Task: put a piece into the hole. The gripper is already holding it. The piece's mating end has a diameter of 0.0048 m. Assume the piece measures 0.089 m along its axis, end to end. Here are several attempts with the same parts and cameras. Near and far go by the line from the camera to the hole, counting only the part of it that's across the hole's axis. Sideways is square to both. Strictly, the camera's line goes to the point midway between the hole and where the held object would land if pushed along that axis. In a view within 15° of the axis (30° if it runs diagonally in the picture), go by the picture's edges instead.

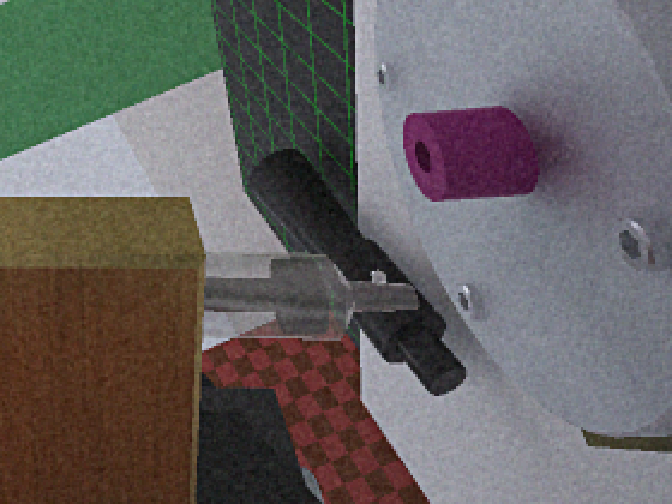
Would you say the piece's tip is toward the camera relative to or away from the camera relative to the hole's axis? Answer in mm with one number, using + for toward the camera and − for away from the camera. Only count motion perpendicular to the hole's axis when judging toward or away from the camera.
-17
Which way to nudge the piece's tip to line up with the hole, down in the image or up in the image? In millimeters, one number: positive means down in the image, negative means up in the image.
-21
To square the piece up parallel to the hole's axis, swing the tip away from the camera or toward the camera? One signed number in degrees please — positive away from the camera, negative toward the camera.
-4
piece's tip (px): [412, 296]

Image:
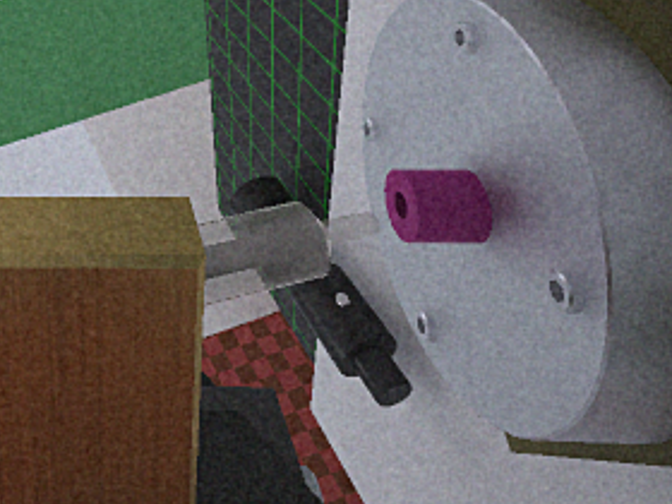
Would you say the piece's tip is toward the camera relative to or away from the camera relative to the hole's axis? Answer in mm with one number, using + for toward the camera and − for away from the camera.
4
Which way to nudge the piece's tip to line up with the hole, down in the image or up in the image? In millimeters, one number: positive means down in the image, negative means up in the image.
-3
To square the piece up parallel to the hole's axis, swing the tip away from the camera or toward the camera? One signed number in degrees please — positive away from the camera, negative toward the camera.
-9
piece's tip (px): [373, 222]

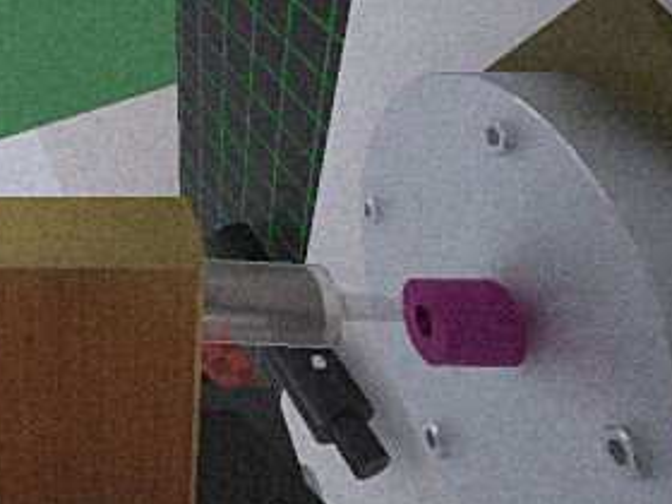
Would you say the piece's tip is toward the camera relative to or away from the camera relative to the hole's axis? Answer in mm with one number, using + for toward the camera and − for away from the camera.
-1
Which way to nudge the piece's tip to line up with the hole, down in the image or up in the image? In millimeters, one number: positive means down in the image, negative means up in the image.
2
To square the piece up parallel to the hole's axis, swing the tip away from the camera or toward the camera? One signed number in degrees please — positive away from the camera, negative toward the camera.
-2
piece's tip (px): [399, 309]

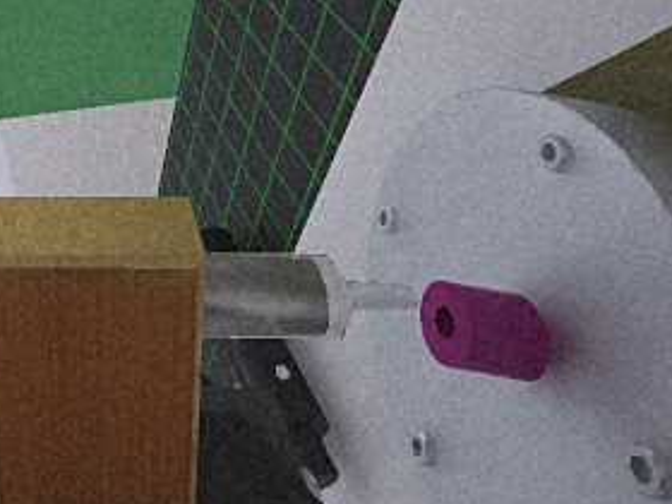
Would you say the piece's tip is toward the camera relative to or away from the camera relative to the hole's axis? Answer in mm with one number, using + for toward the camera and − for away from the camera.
3
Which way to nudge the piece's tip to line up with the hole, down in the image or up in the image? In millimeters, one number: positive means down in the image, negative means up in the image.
3
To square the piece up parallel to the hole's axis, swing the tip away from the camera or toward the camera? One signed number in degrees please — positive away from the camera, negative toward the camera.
8
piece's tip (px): [412, 296]
